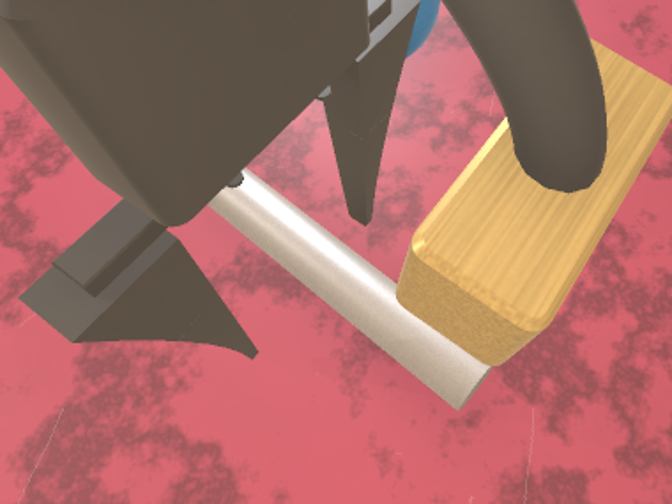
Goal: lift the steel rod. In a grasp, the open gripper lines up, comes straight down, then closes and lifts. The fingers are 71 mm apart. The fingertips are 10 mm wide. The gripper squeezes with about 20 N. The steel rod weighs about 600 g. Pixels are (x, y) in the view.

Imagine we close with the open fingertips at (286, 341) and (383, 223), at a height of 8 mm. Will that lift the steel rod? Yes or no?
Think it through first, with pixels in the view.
Way in: clear.
The fingers overlap it by 18 mm from their tips.
Width at the pads: 25 mm
Once gripped, the pads press on it about 5° from head-on.
Weight: about 600 g
Center of mass: (337, 274), 0 mm horizontally from the middle of where it's gripped
The pads can hold that.
Answer: Yes
